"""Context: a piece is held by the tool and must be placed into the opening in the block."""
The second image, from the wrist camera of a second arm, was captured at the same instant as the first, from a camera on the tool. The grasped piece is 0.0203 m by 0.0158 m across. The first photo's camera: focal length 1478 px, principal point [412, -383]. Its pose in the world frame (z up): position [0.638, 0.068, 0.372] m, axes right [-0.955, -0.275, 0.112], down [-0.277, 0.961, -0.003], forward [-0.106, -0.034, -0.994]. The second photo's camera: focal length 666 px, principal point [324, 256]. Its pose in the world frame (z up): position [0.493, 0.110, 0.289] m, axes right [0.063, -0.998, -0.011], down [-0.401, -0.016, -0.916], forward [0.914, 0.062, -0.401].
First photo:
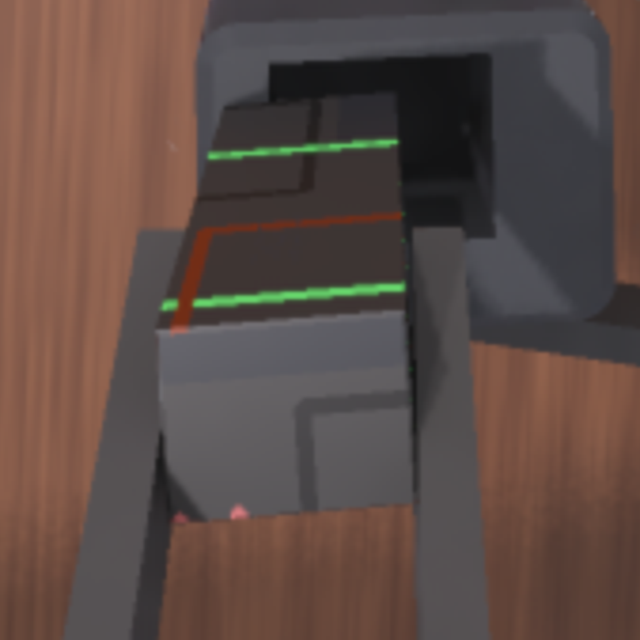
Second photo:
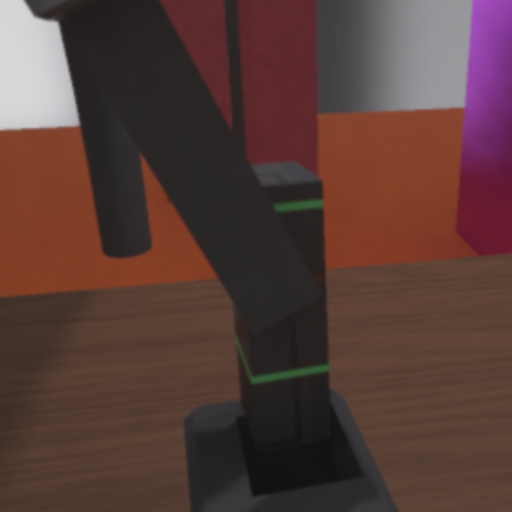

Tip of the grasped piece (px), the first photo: [314, 164]
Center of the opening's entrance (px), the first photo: [382, 151]
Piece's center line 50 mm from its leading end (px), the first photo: [290, 383]
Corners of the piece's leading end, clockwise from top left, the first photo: [224, 104], [395, 91], [404, 224], [233, 237]
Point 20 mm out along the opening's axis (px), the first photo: [393, 218]
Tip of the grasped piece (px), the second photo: [284, 420]
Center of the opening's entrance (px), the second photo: [295, 444]
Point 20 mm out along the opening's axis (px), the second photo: [292, 362]
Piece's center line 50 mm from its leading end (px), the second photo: [270, 201]
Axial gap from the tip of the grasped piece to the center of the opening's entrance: 1 mm
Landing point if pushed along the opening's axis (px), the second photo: [284, 422]
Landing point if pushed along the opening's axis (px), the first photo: [314, 162]

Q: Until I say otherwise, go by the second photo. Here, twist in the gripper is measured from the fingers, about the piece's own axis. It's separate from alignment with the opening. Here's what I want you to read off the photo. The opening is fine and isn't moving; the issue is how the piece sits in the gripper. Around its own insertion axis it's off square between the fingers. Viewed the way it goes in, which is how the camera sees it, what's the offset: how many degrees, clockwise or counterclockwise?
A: 4 degrees counterclockwise

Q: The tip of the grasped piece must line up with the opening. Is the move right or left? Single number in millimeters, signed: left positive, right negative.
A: -2

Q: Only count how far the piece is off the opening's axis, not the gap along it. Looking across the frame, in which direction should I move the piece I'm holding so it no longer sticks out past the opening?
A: To the right.

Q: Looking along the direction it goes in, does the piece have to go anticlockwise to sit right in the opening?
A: No

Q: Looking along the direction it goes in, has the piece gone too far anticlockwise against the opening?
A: Yes

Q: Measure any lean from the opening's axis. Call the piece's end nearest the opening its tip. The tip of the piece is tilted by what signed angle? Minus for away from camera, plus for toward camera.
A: +3°

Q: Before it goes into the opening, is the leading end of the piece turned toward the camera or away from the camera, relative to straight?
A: toward

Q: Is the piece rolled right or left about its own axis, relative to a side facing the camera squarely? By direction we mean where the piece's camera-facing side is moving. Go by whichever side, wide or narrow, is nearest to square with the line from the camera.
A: Right

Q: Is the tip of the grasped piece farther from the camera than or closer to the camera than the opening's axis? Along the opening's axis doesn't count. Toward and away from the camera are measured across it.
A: Farther

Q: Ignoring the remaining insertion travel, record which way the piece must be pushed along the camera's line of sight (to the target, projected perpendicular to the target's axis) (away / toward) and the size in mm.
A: Toward, 8 mm
